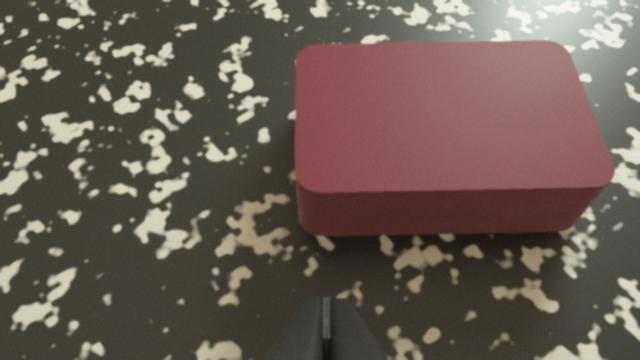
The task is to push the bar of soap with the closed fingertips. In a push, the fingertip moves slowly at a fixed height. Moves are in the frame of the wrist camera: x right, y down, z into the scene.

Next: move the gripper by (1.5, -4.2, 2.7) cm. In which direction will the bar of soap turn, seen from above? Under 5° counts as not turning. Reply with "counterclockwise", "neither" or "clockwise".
clockwise

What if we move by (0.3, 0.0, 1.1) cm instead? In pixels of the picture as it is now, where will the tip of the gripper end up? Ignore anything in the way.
(335, 309)
